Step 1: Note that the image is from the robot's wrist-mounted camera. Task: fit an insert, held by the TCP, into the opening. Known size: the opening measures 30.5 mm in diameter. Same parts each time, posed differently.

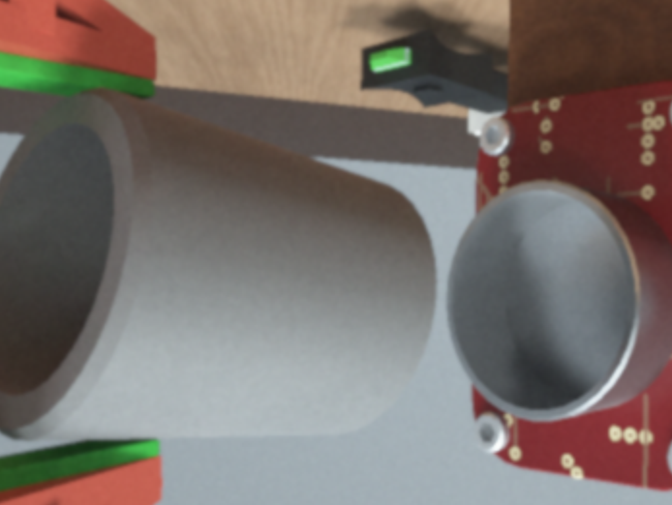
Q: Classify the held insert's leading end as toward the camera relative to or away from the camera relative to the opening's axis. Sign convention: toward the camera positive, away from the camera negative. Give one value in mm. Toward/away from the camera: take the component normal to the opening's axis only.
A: -5.7
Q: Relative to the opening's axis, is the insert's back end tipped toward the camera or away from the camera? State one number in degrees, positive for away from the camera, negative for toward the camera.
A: 0
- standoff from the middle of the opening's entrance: 27.4 mm

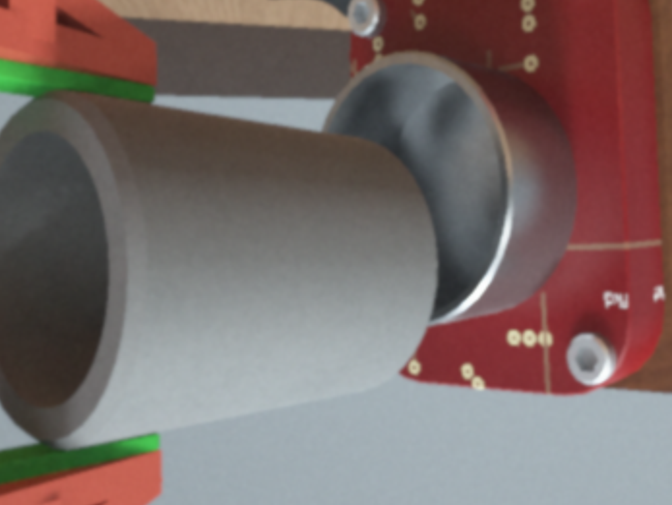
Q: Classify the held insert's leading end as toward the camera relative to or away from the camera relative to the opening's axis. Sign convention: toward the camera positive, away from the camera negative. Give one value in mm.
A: -0.2
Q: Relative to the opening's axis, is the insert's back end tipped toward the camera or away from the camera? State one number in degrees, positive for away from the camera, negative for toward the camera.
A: 1
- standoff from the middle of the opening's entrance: 9.0 mm

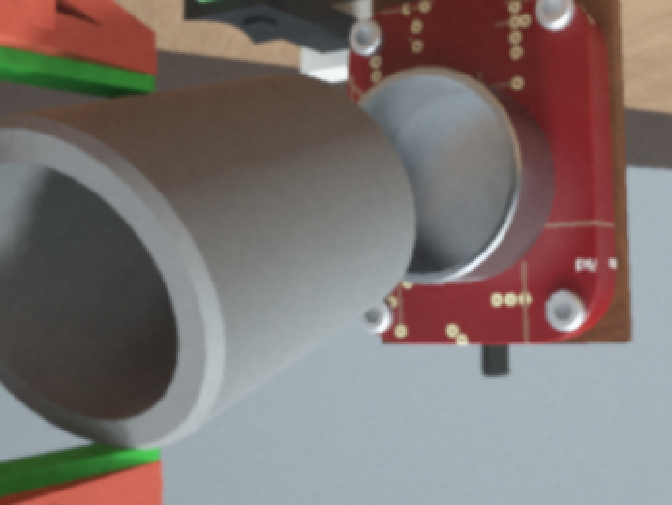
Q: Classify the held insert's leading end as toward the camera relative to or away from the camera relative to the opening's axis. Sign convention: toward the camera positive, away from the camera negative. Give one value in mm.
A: 4.7
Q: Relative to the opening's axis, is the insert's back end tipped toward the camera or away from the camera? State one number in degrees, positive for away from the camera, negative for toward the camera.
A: -4
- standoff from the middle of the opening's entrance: 29.8 mm

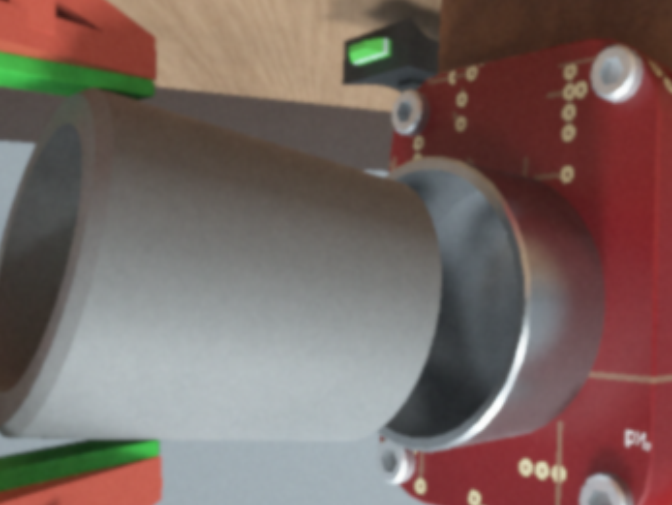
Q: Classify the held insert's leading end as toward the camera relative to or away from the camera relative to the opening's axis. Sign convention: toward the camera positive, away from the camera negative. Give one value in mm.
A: -2.0
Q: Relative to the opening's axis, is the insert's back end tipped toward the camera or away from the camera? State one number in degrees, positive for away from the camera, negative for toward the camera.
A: 6
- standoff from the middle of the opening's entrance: 6.2 mm

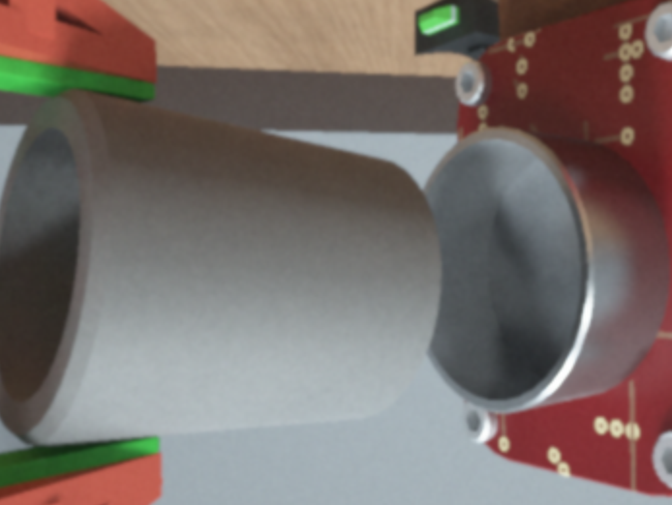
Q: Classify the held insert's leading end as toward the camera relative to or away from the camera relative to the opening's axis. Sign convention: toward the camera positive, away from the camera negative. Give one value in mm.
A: -6.1
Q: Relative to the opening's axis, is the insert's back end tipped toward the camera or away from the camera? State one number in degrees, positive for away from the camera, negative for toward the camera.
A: -3
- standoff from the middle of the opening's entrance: 13.0 mm
